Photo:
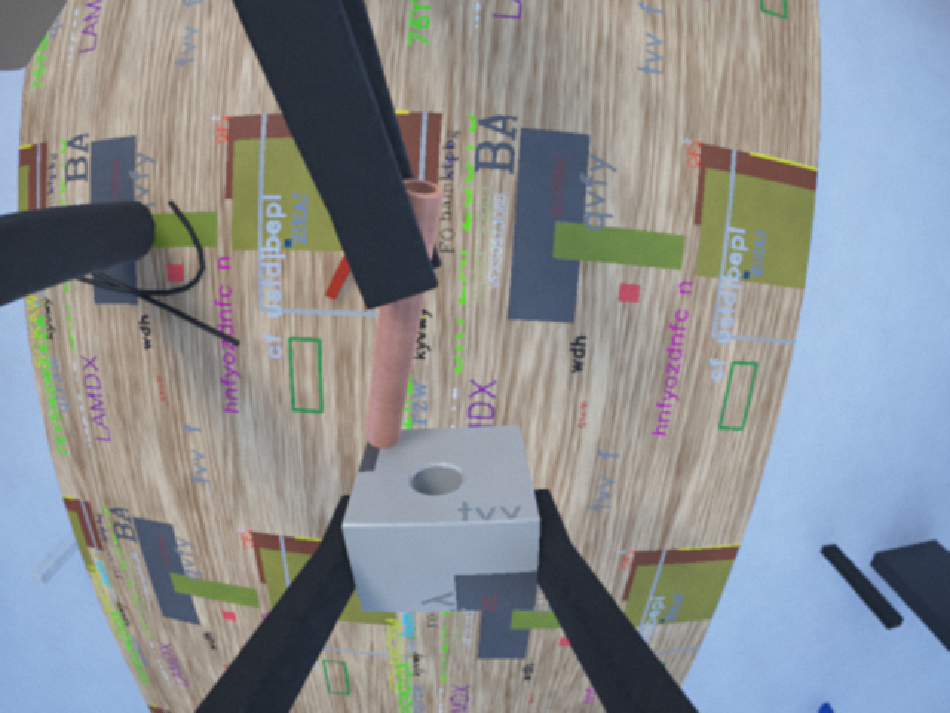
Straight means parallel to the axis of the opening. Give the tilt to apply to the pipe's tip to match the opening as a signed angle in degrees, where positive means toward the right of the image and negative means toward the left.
+11°
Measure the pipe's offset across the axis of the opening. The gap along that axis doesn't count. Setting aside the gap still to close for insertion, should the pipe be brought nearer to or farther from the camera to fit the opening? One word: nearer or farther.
nearer
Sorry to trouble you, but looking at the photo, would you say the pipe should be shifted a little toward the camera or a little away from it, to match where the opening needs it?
toward
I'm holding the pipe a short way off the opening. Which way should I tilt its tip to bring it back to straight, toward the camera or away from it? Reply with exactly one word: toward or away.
toward
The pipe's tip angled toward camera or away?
away
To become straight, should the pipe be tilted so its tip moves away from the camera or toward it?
It should be tilted so its tip moves toward the camera.
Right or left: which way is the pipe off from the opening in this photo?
It's off to the left.
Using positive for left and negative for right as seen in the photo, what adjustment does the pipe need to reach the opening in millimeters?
-12.6 mm
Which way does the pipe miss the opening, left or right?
left
